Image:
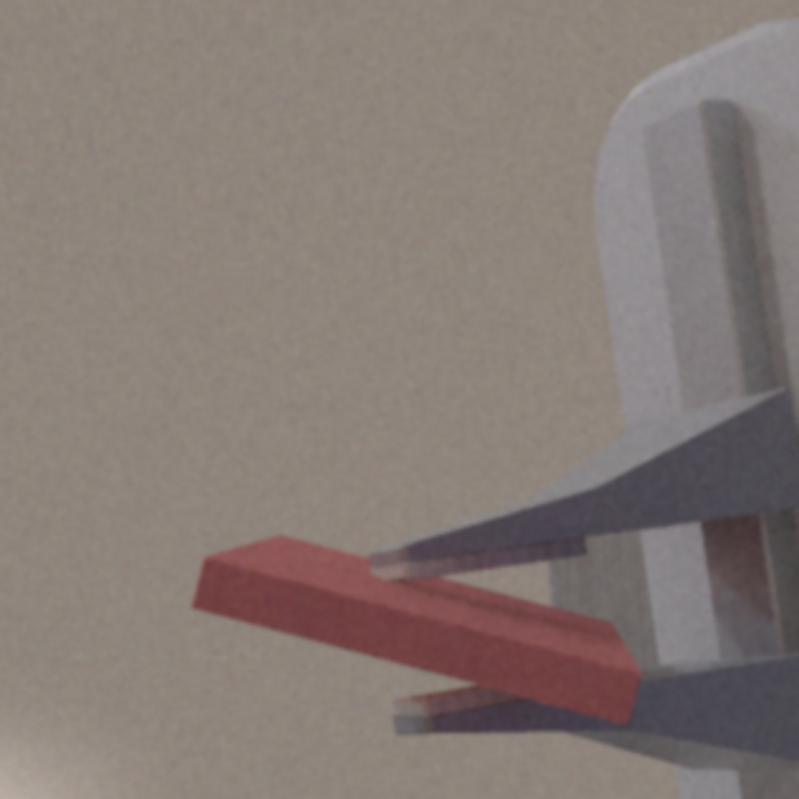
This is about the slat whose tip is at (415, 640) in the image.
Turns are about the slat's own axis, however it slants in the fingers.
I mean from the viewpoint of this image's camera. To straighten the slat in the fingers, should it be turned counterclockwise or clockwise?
Counterclockwise
